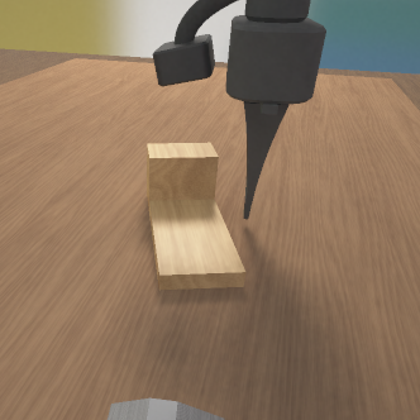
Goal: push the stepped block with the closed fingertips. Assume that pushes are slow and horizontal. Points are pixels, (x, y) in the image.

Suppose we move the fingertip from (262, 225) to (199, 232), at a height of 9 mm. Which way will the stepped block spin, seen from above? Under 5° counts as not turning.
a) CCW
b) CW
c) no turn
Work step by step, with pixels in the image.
In the image, it goes mostly left.
The center of mass is at (184, 201). Projected to the push's height, it's at (183, 210).
The push's line passes below the center of mass.
Pushing left, below the center of mass, turns it clockwise.
Answer: b
